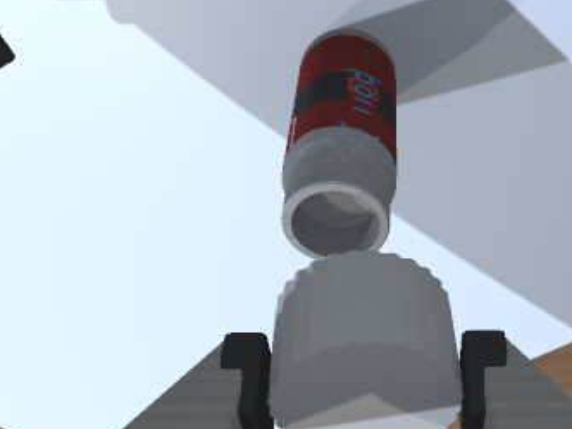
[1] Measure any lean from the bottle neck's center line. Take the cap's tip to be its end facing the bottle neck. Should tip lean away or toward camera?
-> toward
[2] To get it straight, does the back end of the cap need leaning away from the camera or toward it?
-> Away from the camera
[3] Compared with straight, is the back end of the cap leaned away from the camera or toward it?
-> Toward the camera
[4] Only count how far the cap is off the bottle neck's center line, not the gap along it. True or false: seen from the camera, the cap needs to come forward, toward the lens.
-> False
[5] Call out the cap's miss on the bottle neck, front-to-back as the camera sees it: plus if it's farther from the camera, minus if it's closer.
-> -17 mm
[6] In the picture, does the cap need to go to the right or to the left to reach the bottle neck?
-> It needs to go to the left.
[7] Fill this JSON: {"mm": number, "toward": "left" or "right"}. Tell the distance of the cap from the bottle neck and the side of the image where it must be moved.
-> {"mm": 6, "toward": "left"}
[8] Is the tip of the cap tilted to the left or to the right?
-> The tip is tilted to the left.
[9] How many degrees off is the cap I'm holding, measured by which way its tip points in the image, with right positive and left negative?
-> -3.0°
